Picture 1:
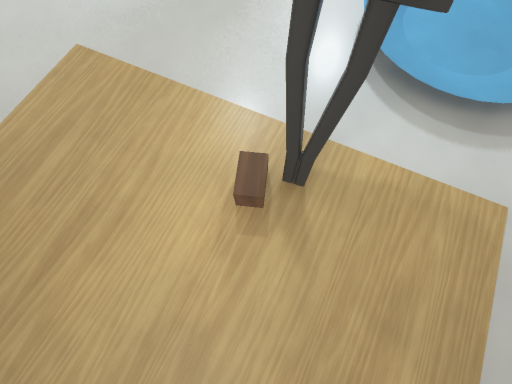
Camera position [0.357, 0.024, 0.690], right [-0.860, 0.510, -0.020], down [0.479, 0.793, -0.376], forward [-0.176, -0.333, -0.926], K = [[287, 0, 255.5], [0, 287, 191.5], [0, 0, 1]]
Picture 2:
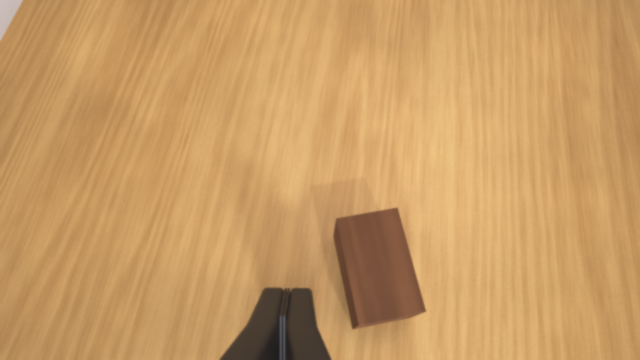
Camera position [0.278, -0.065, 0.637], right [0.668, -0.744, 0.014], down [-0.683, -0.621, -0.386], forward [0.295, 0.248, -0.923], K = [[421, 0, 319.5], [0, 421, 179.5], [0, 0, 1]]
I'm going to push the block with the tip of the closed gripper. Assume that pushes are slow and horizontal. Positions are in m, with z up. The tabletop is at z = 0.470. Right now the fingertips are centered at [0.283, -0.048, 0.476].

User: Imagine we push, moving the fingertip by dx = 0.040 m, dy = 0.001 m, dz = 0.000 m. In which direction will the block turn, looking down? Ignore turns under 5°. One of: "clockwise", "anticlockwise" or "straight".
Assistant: clockwise
